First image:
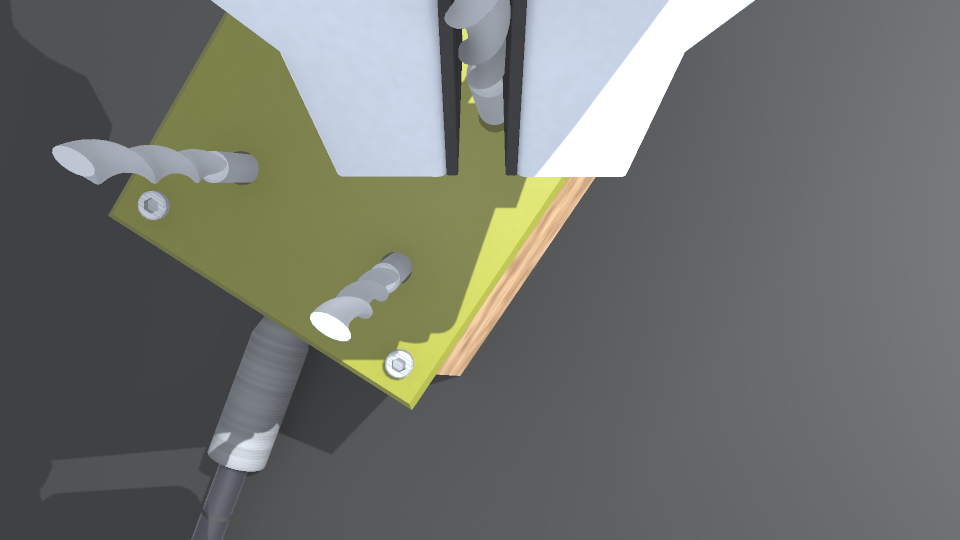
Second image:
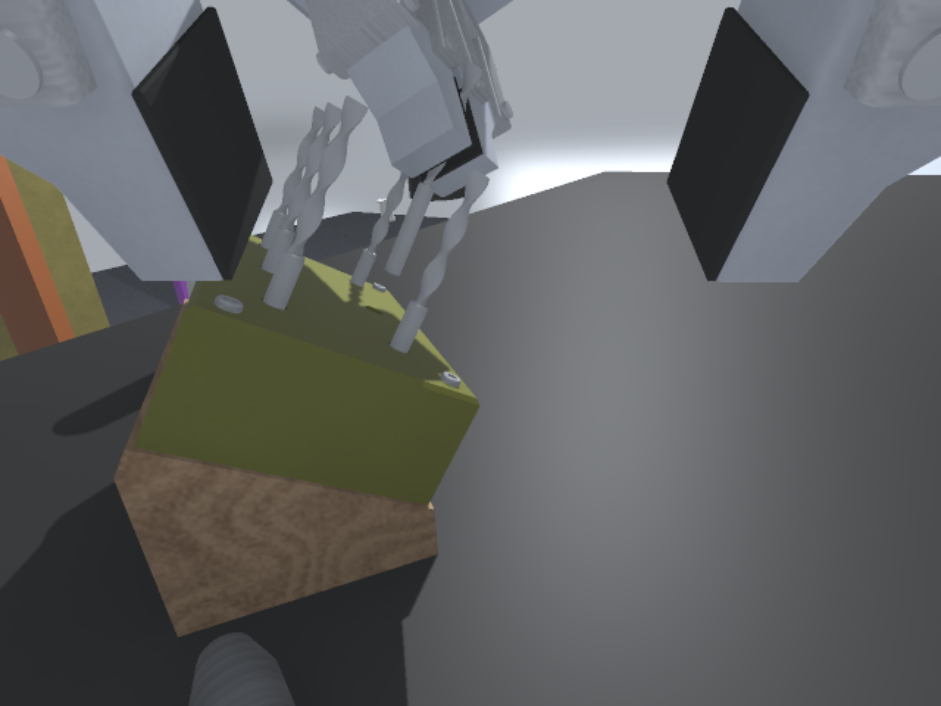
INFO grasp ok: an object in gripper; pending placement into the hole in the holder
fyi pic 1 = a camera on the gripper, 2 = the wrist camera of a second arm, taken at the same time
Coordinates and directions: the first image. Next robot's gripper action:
It's lined up and straight, so push it straight in.
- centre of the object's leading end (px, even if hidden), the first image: (494, 108)
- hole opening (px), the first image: (495, 114)
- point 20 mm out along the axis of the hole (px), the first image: (495, 97)
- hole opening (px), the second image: (374, 310)
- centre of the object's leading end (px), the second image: (391, 273)
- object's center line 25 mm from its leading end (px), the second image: (430, 177)
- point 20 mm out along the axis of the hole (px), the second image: (407, 237)
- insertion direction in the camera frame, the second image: [-0.44, 0.87, 0.20]
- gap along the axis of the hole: 10 mm
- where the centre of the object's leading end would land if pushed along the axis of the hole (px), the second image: (374, 310)
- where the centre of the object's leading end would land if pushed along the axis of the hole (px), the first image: (494, 116)
